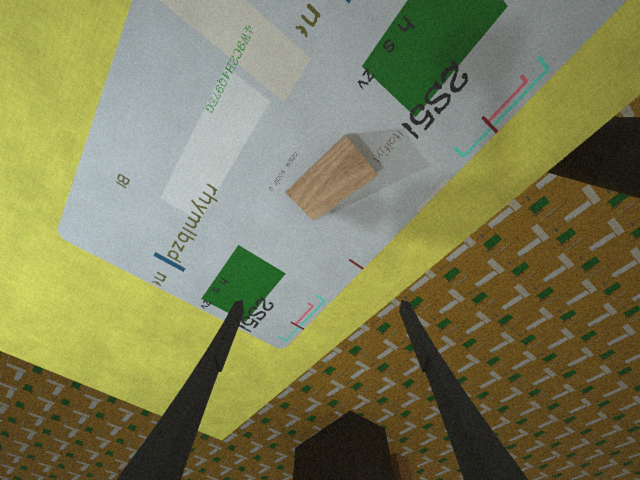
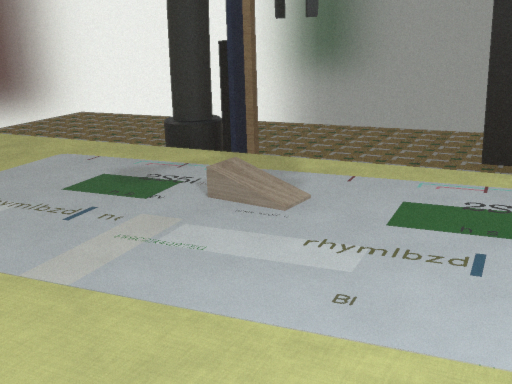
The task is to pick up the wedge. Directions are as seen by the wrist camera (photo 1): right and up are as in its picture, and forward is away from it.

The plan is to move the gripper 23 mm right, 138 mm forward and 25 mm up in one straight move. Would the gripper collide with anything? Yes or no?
No

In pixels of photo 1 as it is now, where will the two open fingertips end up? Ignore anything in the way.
[299, 252] and [382, 252]

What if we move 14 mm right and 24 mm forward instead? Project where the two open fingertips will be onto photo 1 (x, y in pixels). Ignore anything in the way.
[274, 296] and [409, 296]

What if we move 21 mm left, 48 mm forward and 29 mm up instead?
[235, 253] and [354, 253]

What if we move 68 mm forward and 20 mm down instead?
[266, 309] and [375, 309]

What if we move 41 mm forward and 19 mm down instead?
[259, 316] and [383, 316]
